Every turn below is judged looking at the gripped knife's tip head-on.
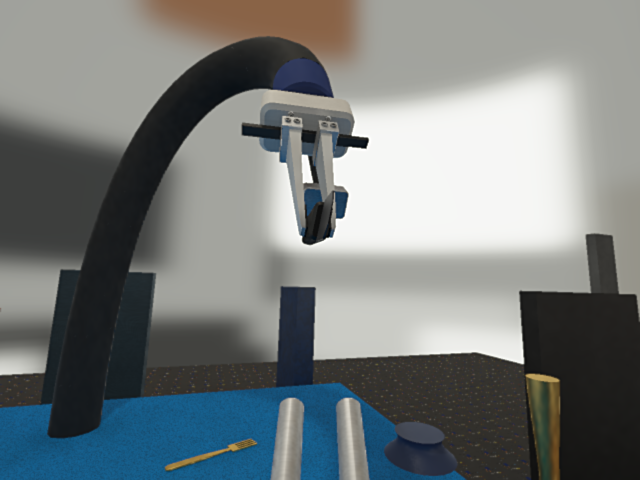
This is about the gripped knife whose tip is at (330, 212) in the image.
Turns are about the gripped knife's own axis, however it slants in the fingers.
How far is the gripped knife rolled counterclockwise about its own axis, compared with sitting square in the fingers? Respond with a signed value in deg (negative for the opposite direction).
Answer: -9
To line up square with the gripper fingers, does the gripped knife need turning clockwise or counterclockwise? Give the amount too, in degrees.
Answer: 9° counterclockwise
